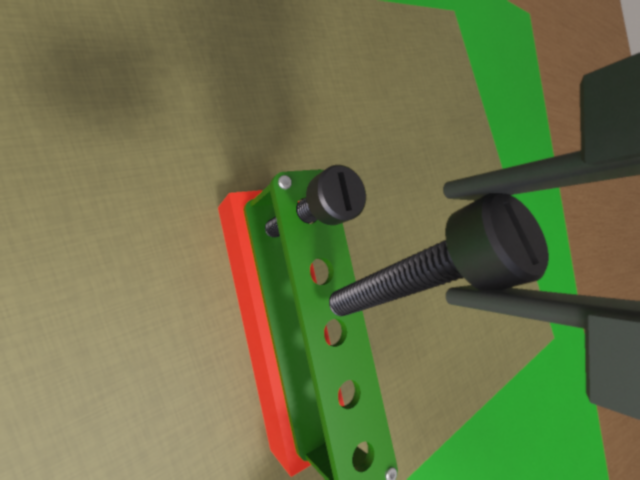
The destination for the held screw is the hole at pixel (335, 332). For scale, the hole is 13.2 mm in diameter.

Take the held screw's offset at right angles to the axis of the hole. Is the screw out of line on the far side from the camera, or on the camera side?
On the camera side, 8 mm.
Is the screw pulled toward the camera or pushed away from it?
pulled
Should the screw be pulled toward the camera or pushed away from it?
pushed
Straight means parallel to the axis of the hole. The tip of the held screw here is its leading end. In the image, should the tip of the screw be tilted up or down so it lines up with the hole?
up
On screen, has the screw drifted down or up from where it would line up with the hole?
Up
